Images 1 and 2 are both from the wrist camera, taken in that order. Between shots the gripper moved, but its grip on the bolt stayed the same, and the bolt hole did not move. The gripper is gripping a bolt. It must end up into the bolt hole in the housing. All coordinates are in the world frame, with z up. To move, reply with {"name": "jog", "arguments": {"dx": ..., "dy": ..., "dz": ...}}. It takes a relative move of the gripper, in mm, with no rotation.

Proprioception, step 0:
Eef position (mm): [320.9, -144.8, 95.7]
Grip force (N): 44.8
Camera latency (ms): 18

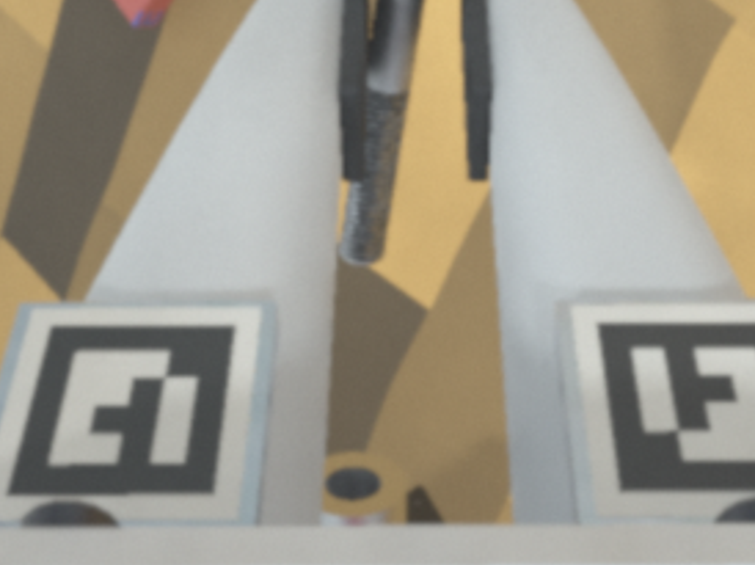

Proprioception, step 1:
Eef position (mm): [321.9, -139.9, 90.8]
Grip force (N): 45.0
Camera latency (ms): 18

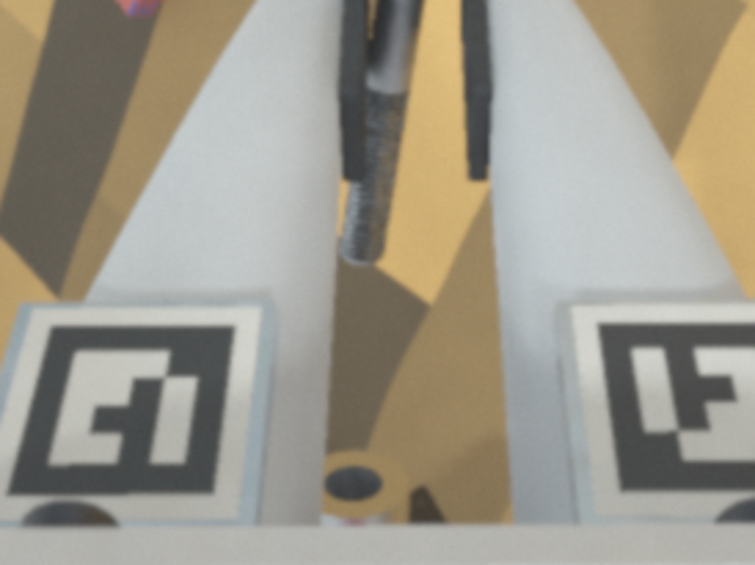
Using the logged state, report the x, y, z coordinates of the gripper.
[321.9, -139.9, 90.8]
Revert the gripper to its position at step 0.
{"name": "jog", "arguments": {"dx": -1.0, "dy": -4.9, "dz": 4.9}}
